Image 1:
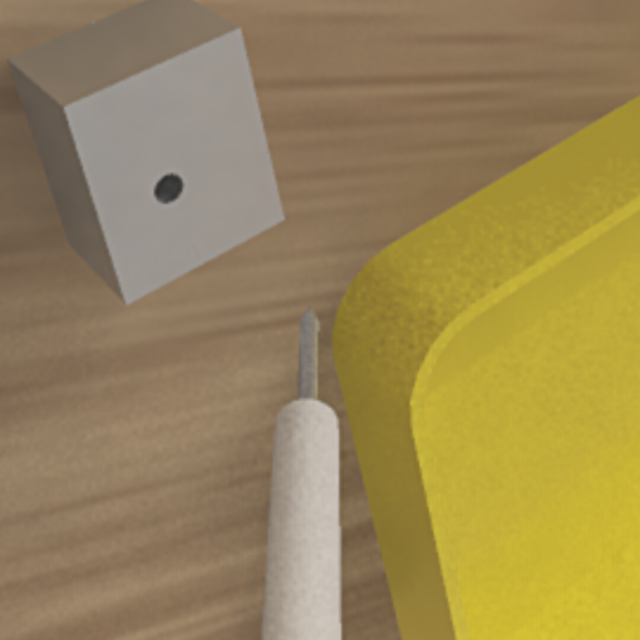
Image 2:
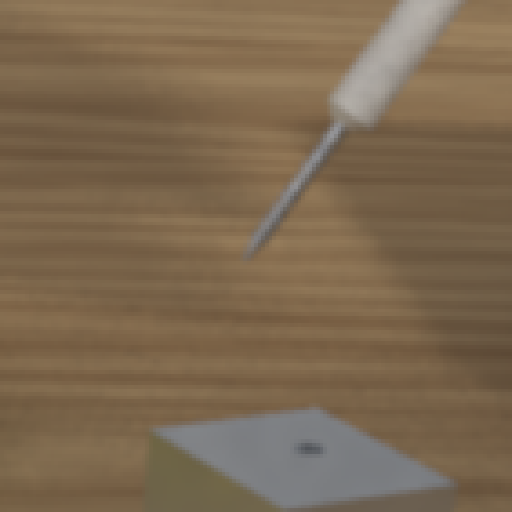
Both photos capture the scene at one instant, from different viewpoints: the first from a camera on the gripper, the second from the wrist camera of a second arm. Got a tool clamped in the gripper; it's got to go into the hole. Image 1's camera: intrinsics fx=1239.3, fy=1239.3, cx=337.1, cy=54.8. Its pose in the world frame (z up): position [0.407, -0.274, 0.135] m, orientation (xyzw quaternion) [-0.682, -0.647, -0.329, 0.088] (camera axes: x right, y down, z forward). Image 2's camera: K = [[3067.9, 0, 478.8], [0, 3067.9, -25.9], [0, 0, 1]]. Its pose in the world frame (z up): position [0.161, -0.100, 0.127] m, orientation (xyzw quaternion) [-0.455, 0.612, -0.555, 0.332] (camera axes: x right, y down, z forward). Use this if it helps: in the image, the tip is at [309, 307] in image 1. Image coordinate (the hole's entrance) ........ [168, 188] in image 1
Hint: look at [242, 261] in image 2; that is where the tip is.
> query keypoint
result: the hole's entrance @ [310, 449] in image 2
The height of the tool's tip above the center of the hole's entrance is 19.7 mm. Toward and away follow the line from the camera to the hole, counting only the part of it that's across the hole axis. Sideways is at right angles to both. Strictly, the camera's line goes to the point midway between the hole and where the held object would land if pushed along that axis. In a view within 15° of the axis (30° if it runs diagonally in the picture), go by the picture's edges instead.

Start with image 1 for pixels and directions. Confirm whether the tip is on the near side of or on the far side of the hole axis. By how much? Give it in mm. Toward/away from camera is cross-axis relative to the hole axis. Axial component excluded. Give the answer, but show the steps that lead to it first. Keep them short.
Image 1: tip at [309, 307], hole at [168, 188]
Image 2: tip at [242, 261], hole at [310, 449]
Let g be the gap along the axis, d the offset away from image 1's camera, and s the offset downward in image 1
s ≈ 0.0 mm
In image 1 it looks 20.4 mm out along the axis: 0.6 g + 0.8 d = 20.4
In image 2 it looks 20.2 mm out along the axis: 0.95 g + 0.14 d + 0.28 s = 20.2
Solving: g = 19.7 mm, d = 10.7 mm
Answer: Far side, 10.7 mm
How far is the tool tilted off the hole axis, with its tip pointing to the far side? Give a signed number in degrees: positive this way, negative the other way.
+24
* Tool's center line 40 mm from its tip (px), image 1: [302, 581]
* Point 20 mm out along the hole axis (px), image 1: [256, 262]
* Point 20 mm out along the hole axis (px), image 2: [326, 276]
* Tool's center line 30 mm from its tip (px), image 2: [400, 46]
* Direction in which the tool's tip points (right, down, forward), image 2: [-0.59, 0.80, -0.10]
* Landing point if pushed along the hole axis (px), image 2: [227, 428]
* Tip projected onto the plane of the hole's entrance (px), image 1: [222, 233]
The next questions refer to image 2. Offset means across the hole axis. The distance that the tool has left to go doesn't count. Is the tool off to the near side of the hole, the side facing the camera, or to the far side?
far
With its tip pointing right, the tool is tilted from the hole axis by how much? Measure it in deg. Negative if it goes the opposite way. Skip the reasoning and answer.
-31
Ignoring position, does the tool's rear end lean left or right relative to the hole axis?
Right
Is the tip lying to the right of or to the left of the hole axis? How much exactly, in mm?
Left, 9.5 mm
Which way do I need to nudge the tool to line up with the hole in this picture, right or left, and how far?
Right, 9.5 mm
